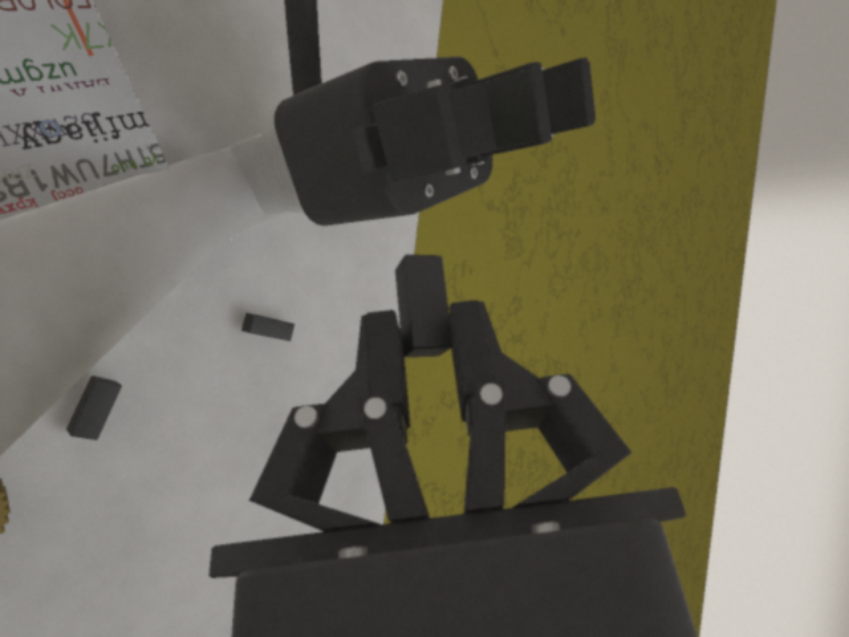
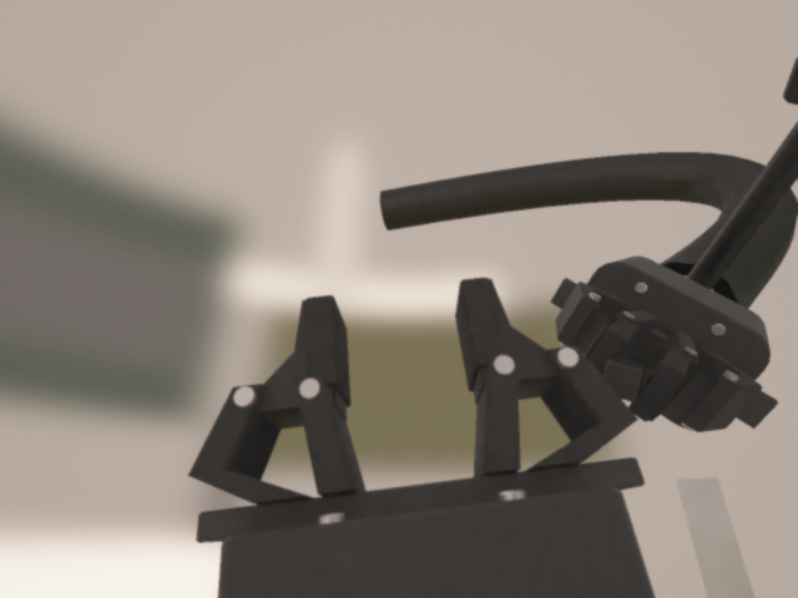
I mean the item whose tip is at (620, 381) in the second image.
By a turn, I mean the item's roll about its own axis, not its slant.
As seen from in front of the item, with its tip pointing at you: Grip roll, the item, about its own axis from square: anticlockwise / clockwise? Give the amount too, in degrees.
20 deg anticlockwise
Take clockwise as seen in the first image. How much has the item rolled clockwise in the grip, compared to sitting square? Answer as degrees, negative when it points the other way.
+20
